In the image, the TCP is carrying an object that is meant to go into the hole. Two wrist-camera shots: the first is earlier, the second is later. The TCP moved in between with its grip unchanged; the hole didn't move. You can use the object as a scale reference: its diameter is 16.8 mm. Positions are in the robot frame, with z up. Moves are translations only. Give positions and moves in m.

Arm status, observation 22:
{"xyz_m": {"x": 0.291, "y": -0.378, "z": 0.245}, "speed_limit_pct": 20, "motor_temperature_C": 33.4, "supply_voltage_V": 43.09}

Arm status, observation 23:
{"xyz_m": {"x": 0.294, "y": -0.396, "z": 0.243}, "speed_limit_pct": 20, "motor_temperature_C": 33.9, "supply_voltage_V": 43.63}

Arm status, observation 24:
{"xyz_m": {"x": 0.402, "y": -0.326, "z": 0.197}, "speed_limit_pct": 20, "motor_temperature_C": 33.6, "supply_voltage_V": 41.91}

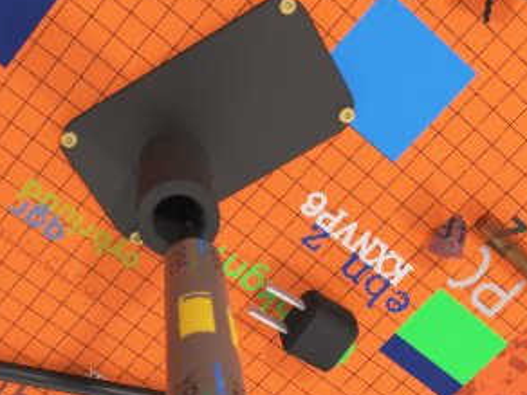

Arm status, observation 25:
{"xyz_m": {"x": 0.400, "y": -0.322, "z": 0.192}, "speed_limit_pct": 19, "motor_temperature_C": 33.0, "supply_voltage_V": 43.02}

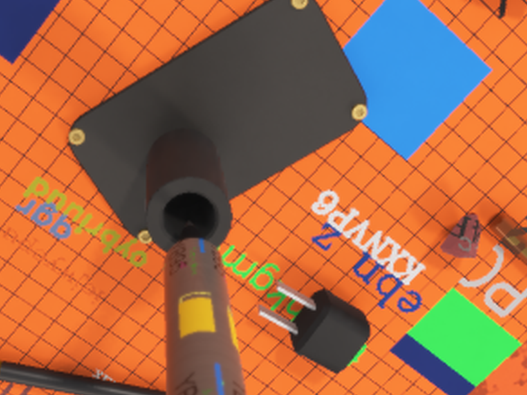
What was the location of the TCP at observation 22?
{"x": 0.291, "y": -0.378, "z": 0.245}
